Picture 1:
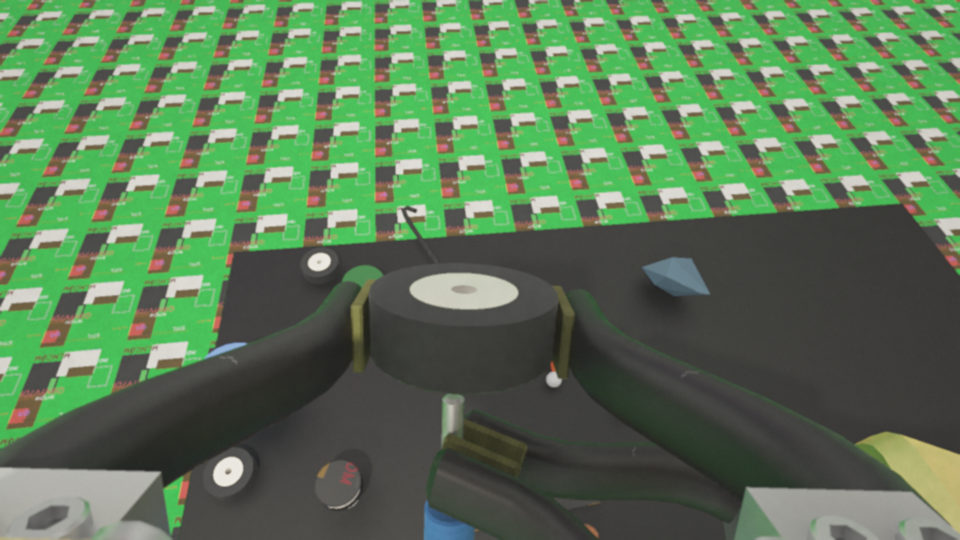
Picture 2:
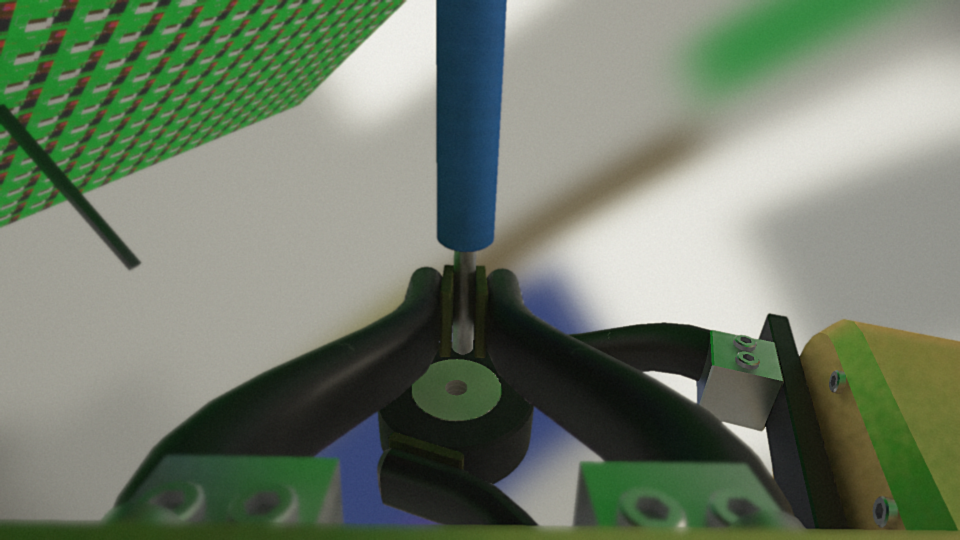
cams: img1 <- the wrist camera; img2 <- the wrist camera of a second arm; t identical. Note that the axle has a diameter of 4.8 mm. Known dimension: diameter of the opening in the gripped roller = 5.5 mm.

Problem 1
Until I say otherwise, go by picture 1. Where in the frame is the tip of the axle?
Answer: (453, 395)
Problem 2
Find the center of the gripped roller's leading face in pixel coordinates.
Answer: (462, 350)
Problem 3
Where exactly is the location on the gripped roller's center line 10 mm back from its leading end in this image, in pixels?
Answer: (463, 306)
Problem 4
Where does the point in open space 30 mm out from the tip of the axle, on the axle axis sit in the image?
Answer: (457, 265)
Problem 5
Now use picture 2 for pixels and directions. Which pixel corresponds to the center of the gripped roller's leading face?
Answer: (456, 387)
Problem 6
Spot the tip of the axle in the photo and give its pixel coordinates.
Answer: (462, 350)
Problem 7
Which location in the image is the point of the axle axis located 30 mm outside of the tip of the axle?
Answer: (460, 440)
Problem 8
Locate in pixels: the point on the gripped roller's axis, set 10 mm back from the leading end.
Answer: (455, 417)
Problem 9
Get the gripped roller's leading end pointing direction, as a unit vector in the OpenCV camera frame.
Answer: [0.03, -0.87, -0.50]
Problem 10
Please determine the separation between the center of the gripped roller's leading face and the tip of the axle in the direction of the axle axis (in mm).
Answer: 10.7 mm
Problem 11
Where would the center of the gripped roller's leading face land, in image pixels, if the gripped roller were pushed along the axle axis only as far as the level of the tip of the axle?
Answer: (457, 353)
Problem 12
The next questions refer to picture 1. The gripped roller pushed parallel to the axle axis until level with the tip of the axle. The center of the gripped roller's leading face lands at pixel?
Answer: (460, 394)
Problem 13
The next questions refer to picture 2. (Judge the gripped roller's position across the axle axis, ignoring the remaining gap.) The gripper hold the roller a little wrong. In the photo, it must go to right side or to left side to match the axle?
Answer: Right side
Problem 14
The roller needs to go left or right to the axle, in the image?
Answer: Right
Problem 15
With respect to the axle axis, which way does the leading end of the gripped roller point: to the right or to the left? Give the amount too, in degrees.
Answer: 0°
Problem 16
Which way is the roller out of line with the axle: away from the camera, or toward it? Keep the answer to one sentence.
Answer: It is out of line toward the camera.
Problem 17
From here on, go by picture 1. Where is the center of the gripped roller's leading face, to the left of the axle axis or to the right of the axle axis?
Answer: right
